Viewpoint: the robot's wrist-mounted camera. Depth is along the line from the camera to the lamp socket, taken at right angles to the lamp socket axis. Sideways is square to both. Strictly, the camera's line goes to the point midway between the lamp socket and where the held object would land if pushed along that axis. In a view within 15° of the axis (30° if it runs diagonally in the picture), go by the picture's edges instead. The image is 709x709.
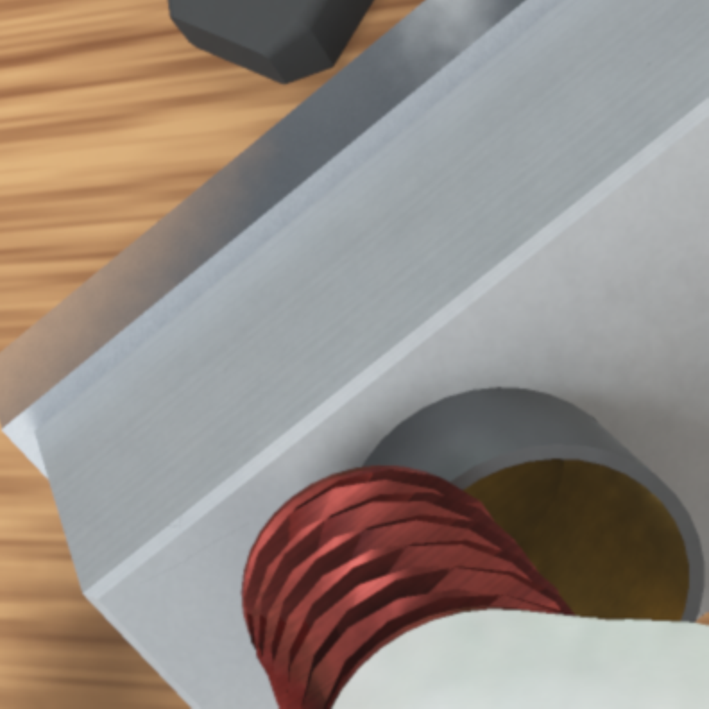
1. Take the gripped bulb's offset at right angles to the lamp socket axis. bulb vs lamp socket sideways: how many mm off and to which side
13 mm, left
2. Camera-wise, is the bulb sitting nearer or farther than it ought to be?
nearer
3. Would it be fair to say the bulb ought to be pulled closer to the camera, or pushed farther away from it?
pushed
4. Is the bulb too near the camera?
Yes
